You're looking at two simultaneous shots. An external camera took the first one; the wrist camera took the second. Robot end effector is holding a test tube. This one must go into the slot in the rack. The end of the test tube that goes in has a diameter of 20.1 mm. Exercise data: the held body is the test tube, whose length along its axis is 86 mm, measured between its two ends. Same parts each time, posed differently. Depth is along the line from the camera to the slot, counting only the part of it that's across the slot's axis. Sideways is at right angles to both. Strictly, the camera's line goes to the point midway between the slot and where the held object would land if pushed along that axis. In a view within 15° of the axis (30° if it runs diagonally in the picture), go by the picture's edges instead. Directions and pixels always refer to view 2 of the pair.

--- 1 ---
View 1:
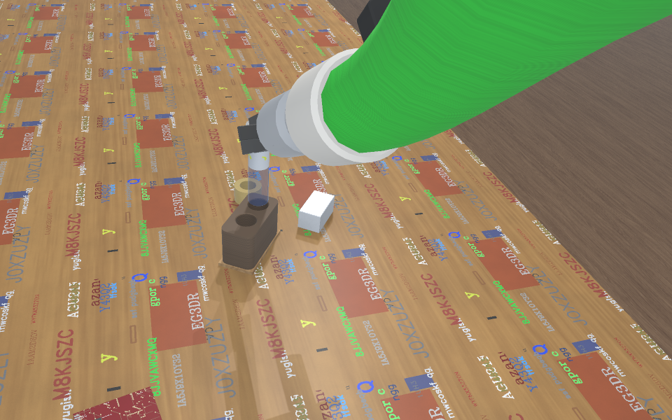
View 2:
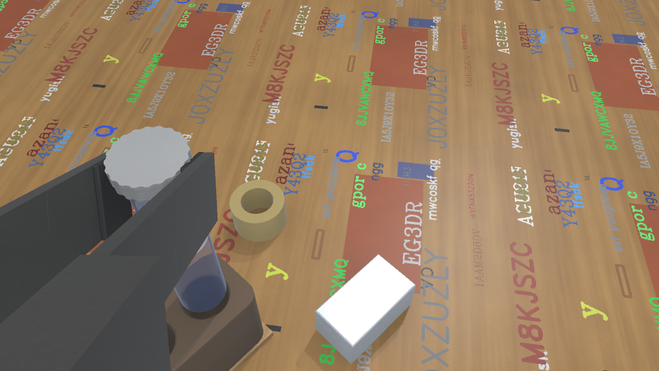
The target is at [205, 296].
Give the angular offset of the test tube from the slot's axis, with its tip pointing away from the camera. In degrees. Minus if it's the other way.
0
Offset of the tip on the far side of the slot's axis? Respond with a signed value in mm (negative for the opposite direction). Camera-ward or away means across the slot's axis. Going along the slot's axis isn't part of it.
0
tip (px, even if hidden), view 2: [203, 291]
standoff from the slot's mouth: 4 mm

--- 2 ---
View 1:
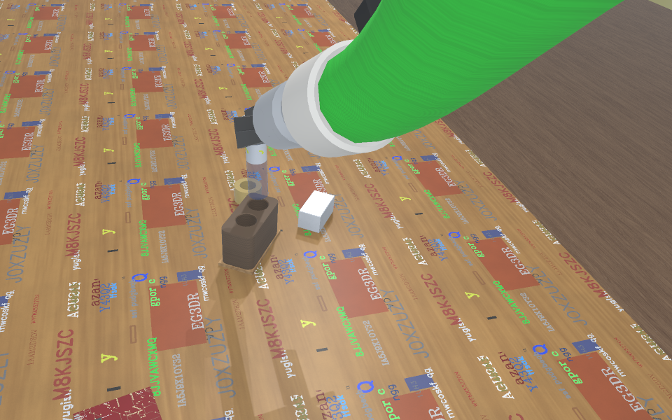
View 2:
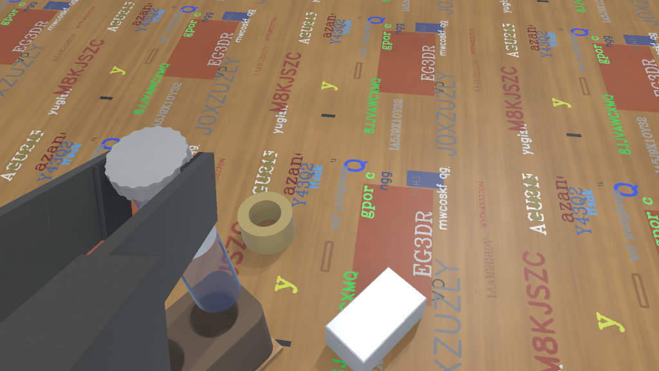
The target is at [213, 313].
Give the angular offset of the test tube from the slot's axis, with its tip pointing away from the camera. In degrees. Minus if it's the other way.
-2
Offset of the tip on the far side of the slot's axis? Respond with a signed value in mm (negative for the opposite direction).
+5
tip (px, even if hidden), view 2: [218, 292]
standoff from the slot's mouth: 7 mm

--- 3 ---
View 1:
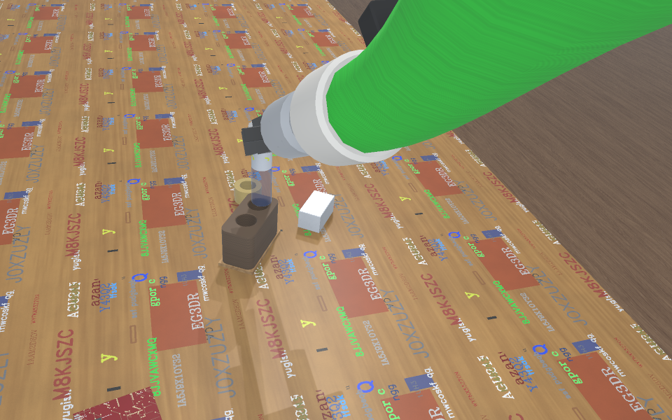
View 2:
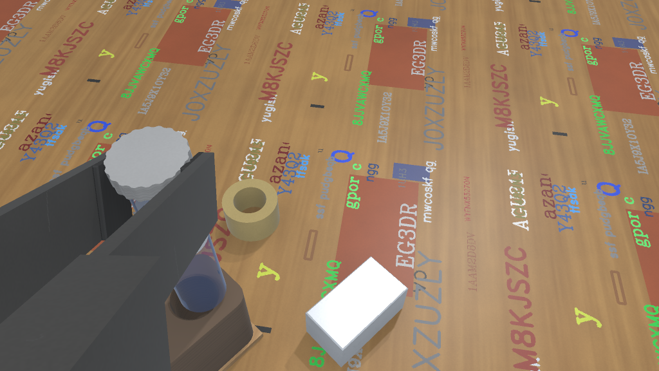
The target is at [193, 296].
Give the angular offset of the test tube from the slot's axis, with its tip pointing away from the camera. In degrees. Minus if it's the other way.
-1
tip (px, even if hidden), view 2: [203, 291]
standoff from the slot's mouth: 1 mm

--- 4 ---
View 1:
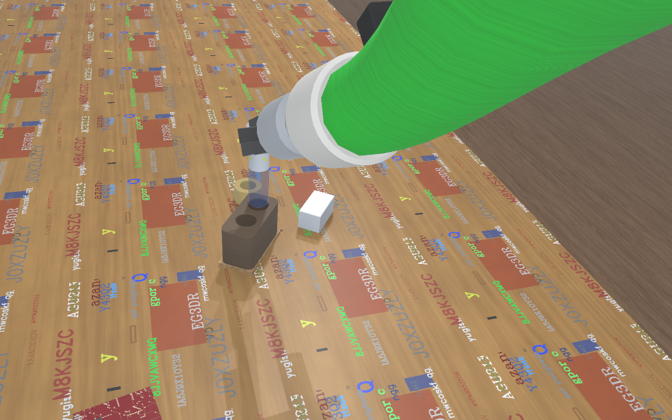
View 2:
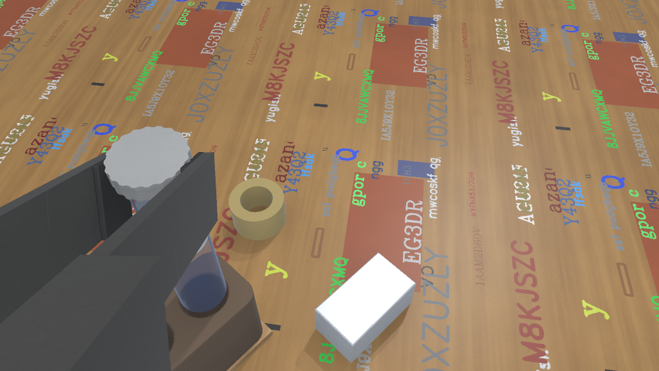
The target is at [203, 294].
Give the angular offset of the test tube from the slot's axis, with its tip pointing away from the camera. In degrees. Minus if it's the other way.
0
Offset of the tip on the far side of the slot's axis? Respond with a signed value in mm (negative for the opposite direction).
0
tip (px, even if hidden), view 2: [203, 291]
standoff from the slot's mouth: 2 mm

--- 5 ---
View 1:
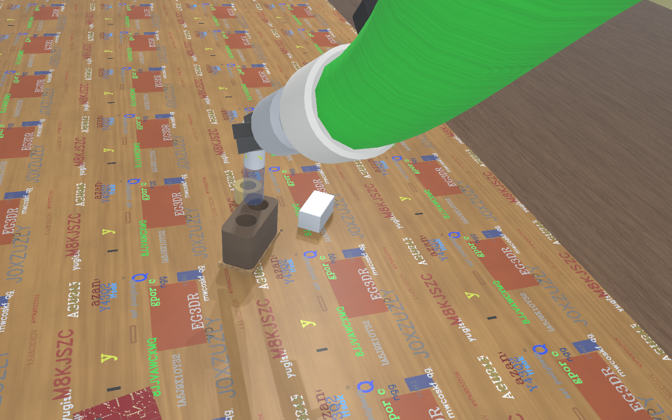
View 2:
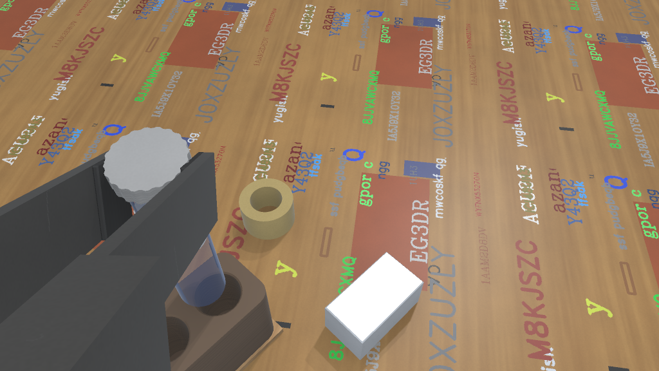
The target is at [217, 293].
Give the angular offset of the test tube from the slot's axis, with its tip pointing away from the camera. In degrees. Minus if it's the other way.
+2
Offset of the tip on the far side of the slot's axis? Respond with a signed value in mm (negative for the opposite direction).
+3
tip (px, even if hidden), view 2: [202, 285]
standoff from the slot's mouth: 7 mm

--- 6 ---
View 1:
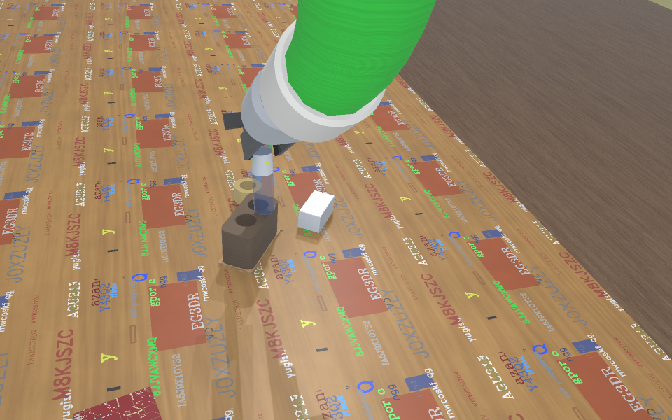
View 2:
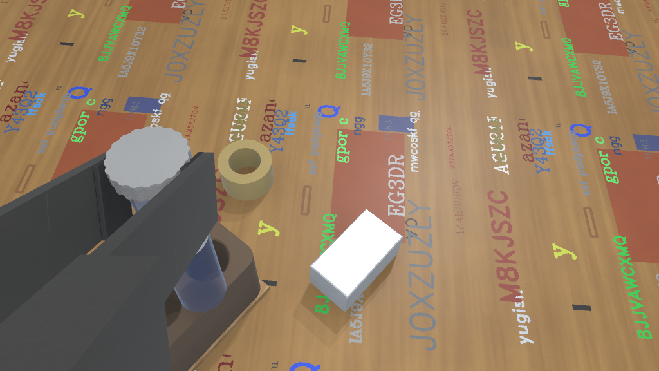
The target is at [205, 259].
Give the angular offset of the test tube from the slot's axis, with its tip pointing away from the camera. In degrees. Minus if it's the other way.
-7
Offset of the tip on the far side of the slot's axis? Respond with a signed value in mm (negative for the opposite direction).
-16
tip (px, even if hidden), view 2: [203, 291]
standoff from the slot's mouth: 4 mm
